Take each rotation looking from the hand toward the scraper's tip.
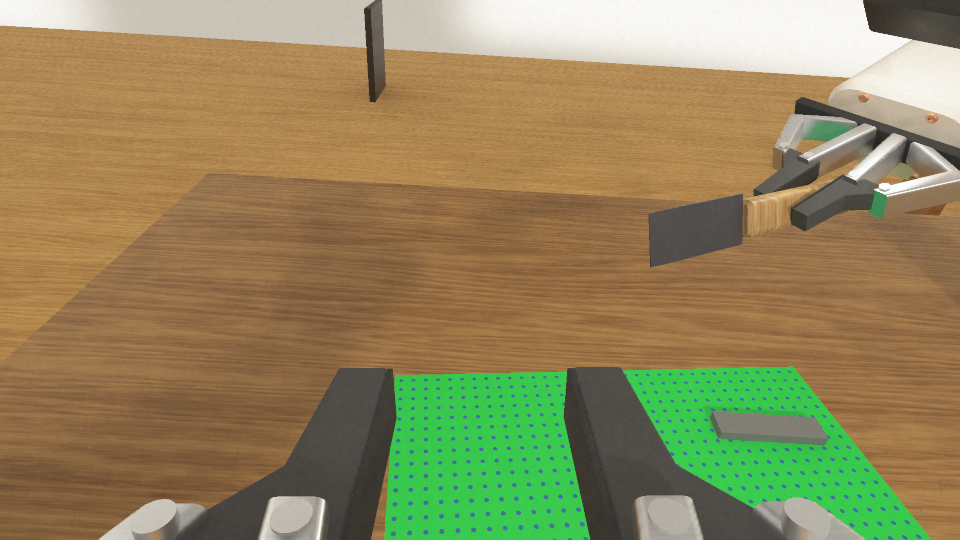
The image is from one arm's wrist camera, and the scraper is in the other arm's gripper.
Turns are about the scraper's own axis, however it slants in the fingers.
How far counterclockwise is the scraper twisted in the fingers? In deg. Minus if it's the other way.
-21.3
